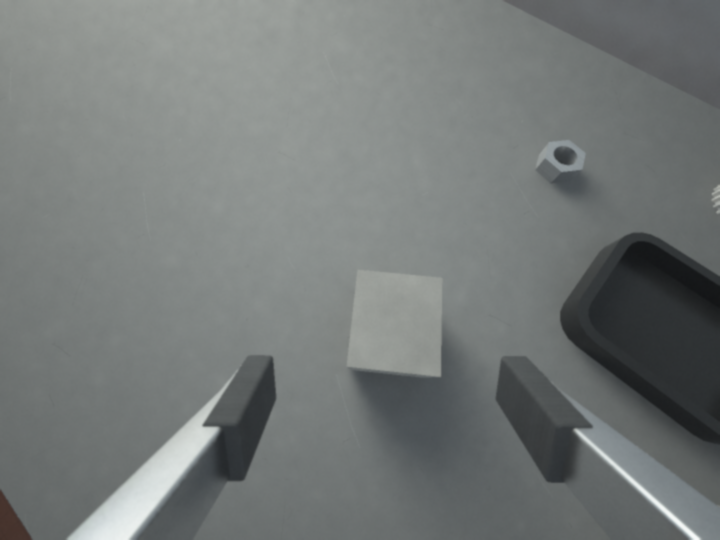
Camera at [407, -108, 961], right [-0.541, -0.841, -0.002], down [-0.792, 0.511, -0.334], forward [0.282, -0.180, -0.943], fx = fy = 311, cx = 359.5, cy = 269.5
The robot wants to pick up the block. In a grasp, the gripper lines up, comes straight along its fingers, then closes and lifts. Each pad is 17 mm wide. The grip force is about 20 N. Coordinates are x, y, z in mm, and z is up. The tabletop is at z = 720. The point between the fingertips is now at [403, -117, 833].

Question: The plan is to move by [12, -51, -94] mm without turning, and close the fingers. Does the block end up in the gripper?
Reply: No

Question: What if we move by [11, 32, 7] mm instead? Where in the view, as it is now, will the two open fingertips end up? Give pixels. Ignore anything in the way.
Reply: [177, 402] and [417, 403]

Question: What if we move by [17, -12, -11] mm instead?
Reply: [286, 328] and [481, 328]
